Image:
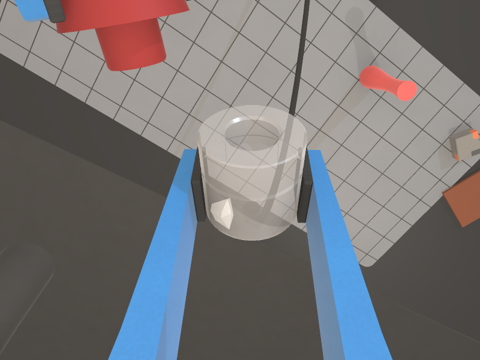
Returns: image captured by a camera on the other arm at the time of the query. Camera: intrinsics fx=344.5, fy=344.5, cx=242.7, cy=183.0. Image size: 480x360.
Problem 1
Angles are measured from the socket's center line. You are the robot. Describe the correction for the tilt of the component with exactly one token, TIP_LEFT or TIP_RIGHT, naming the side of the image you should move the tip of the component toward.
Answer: TIP_LEFT
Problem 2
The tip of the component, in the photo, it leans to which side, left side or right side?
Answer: right
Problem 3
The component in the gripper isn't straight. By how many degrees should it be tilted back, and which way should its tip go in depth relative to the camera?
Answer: 14°, tip away from the camera
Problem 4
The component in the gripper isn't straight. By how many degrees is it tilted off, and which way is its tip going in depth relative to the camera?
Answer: 14°, tip toward the camera
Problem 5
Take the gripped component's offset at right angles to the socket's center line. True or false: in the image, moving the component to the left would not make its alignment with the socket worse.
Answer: False
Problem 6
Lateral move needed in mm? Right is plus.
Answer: 24 mm
